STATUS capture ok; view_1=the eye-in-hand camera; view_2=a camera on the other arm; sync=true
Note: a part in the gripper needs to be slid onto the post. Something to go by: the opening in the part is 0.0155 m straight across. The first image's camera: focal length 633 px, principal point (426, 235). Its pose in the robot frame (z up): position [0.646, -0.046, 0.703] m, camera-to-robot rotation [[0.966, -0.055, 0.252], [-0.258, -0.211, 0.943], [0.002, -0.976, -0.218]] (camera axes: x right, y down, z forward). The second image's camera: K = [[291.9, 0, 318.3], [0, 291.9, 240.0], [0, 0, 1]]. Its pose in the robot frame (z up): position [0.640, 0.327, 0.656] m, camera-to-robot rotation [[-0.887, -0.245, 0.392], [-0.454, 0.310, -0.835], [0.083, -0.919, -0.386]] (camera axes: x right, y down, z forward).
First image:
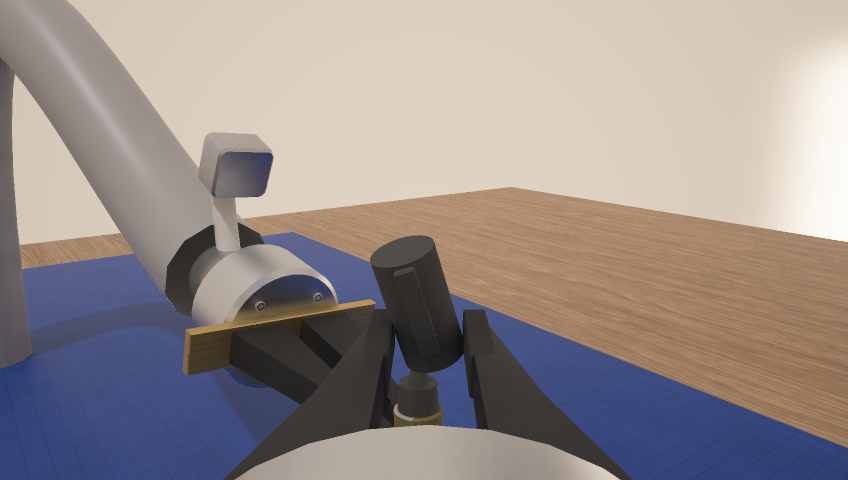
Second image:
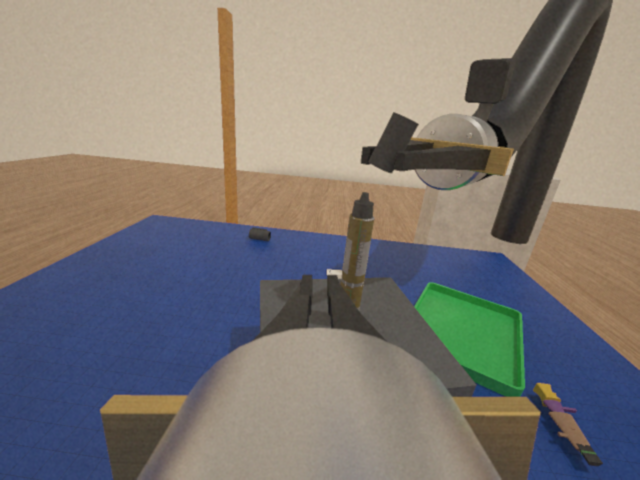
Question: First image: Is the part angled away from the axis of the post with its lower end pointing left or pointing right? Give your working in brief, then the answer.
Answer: Lower end at (435, 353)
30 mm back along its center line: (406, 266)
If it were straight, that would be at (435, 255)
The difference has a component of 28.9 px left
At about 3.55 px/mm, that's 28.9 / 3.55 = 8.1 mm
Its upper end leans asin(8.1 / 30) = 16° that way, so its lower end points right
Answer: right

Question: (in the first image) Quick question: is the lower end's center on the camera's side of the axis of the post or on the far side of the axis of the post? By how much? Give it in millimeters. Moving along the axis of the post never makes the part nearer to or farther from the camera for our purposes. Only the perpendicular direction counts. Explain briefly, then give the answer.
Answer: The first image: lower end at (435, 353), post at (418, 364)
The second image: lower end at (380, 167), post at (365, 192)
Let g be the gap along the axis, d the offset away from the first image's camera, and s the offset to the right in the first image
s ≈ 5.3 mm
In the first image it looks 3.1 mm out along the axis: 0.91 g + 0.41 d - 0.01 s = 3.1
In the second image it looks 18.3 mm out along the axis: 0.98 g - 0.19 d + 0.11 s = 18.3
Solving: g = 13.7 mm, d = -22.7 mm
Answer: 22.7 mm to the camera's side

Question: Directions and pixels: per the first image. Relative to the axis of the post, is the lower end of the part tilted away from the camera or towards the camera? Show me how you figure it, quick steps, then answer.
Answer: If it were straight, the part would be seen about 67° from end-on
It's seen about 57° from end-on
Its upper end leans 67 - 57 = 10° towards the camera, so its lower end points away from the camera
Answer: away

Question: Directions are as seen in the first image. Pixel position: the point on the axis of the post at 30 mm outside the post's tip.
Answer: (418, 278)

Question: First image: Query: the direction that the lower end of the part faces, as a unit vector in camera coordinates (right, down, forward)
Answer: [0.27, 0.88, 0.38]

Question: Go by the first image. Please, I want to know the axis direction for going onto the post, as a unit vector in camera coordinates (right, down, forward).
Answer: [0.00, 0.98, 0.22]

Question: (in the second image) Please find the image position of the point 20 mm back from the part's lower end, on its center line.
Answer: (394, 140)

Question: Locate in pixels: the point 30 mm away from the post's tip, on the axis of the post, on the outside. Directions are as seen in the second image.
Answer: (372, 144)

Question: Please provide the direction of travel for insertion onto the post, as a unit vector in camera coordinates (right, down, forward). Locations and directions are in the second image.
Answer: [-0.08, 0.92, 0.39]

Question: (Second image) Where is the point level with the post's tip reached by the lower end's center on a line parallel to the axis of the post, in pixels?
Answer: (377, 187)

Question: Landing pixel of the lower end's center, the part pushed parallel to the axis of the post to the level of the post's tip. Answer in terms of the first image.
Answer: (435, 396)
